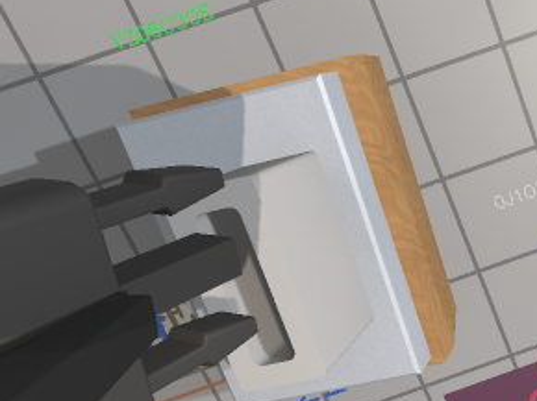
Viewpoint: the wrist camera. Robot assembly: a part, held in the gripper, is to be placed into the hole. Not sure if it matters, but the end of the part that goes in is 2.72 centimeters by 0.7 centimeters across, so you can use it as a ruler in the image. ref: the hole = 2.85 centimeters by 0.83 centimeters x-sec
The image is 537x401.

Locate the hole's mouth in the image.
(246, 289)
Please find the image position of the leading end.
(221, 252)
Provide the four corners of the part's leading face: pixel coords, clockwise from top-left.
(180, 164), (221, 168), (259, 333), (222, 326)
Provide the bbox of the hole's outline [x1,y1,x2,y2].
[191, 205, 297, 367]
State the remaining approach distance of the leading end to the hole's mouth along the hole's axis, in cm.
2.16 cm
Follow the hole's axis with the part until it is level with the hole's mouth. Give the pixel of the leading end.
(284, 217)
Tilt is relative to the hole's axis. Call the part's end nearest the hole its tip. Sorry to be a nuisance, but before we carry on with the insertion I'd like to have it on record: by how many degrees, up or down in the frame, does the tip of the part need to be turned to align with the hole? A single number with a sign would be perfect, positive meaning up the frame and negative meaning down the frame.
-5°
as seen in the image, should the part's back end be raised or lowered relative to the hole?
it should be raised.
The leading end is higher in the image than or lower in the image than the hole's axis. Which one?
higher
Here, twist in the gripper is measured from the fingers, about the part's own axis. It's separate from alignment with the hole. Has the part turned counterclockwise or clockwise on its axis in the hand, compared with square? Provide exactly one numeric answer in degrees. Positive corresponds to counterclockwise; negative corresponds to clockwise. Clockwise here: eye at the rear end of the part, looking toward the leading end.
1
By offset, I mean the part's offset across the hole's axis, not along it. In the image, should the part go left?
Yes
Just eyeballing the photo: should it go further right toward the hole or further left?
It should go further left.
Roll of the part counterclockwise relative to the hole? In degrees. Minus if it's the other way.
-13
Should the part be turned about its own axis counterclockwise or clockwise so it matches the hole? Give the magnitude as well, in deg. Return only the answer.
13° counterclockwise
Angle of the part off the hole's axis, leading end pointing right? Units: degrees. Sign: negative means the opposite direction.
18
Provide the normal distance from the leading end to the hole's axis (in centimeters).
1.55
